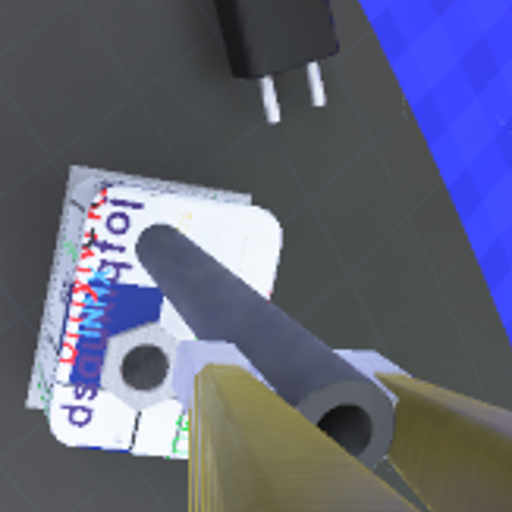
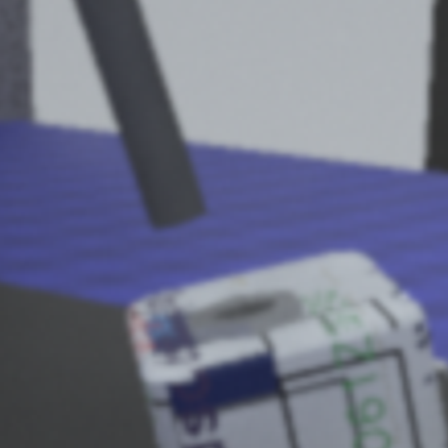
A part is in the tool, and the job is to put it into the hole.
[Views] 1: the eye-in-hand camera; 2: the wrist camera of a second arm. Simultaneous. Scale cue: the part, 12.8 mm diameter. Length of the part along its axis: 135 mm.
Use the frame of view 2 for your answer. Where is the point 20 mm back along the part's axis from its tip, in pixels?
(148, 126)
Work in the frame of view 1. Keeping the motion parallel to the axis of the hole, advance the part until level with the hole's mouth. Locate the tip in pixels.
(148, 240)
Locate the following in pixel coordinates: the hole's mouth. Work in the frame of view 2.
(242, 308)
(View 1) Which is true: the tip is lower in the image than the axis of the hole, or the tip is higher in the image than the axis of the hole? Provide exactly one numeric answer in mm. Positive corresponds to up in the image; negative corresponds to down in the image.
+35.5
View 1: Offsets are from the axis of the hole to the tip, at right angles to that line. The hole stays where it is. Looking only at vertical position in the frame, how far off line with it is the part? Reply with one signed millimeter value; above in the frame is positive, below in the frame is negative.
+35.5 mm
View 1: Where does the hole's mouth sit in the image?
(145, 368)
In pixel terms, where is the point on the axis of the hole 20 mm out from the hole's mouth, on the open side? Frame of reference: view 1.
(163, 390)
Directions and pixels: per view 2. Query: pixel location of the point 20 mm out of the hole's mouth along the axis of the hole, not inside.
(219, 208)
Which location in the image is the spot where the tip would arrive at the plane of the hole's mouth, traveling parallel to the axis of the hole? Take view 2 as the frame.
(194, 282)
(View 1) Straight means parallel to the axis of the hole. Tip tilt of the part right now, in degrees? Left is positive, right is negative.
-5°
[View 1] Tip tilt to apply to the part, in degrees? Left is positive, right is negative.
+5°
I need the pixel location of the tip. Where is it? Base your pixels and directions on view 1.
(160, 248)
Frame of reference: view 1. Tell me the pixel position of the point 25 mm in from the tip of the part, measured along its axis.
(177, 265)
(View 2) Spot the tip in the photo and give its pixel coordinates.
(179, 219)
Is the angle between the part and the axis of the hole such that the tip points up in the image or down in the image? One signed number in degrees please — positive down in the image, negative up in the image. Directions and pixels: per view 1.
0
